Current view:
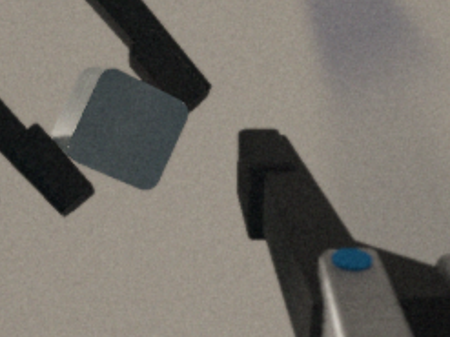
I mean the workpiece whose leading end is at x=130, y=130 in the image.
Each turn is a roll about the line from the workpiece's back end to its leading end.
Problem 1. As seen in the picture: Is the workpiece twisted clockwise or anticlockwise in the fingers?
Anticlockwise
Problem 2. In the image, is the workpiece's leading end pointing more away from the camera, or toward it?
Toward
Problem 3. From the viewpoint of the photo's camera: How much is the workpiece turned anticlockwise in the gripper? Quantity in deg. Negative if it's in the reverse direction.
26
